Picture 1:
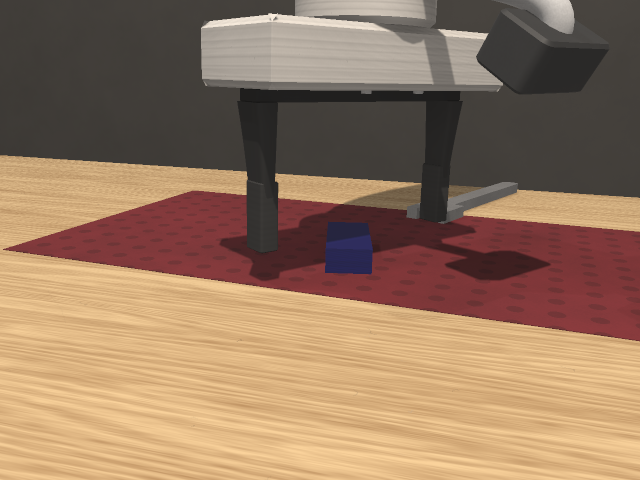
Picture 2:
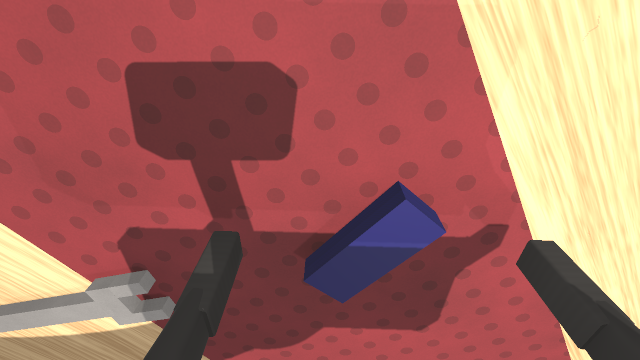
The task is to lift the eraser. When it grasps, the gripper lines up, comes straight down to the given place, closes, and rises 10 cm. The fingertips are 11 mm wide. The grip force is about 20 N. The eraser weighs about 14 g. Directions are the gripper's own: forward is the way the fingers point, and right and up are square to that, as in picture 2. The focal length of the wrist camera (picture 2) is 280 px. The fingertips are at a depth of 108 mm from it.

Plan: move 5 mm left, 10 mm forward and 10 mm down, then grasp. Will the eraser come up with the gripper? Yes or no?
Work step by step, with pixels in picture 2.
Open fingertips: [239, 243] and [487, 251]
Their height above the table: 6 mm
Way in: clear.
The fingers overlap it by 7 mm from their tips.
Width at the pads: 38 mm
Once gripped, the pads press on it about 5° from head-on.
Weight: about 14 g
Center of mass: [368, 247], 0 mm horizontally from the middle of where it's gripped
The pads can hold that.
Answer: Yes
